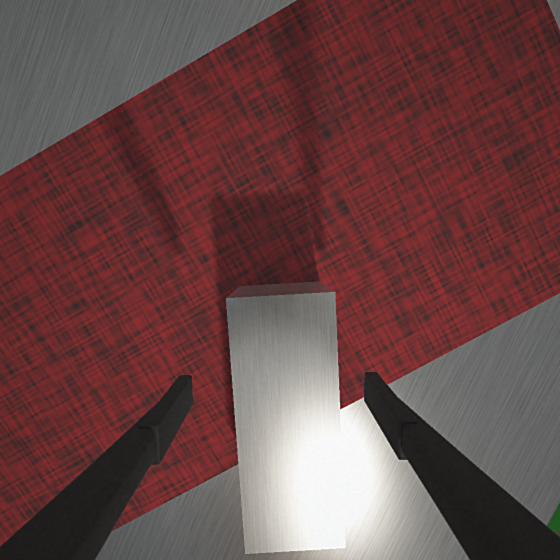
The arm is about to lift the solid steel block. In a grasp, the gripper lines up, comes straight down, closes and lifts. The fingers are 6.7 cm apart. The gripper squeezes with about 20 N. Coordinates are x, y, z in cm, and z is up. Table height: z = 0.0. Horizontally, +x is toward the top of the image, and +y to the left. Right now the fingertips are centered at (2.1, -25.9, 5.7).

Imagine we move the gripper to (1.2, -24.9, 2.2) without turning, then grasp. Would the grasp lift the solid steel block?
No.

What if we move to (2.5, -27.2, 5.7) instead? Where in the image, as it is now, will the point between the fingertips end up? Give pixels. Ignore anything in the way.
(311, 377)

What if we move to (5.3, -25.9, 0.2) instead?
(277, 290)

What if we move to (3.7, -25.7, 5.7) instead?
(271, 348)

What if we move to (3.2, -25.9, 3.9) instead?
(278, 346)

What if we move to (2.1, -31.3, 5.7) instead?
(415, 387)

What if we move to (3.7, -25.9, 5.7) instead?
(278, 349)
